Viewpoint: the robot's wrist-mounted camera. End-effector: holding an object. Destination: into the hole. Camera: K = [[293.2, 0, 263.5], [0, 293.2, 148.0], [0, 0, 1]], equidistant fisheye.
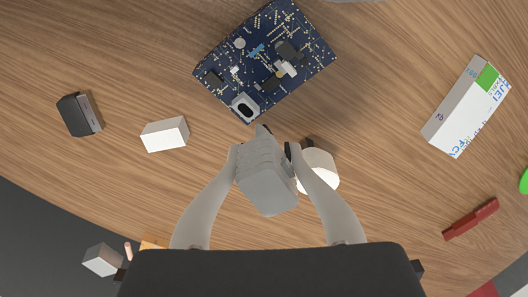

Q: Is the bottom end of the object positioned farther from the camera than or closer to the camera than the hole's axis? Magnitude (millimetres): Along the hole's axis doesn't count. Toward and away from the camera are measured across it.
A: Farther, 7.6 mm
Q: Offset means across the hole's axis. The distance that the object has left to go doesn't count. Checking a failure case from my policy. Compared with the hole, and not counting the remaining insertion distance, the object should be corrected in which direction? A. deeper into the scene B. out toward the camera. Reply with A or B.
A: B
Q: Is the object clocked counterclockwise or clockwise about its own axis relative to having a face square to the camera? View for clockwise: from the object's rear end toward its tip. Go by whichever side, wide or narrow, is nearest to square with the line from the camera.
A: Counterclockwise
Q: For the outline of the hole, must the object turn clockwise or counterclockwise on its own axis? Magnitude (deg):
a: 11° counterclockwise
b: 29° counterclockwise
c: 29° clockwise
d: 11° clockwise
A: a
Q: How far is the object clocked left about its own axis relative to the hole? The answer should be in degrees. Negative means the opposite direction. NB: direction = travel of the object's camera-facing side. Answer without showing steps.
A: -11
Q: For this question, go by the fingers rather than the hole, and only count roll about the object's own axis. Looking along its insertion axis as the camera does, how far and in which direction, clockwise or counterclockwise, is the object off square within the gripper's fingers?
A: It's 28° counterclockwise off square in the fingers.
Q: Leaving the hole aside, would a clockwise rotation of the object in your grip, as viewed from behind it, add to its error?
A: No
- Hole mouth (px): x=245, y=110
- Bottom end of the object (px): x=265, y=130
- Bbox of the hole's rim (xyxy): [237, 103, 253, 117]
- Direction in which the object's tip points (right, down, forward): [-0.02, -0.59, 0.81]
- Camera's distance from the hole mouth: 17.7 cm
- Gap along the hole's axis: 10.2 mm
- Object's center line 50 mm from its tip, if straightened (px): x=268, y=190
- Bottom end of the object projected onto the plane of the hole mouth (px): x=265, y=121
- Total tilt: 0°
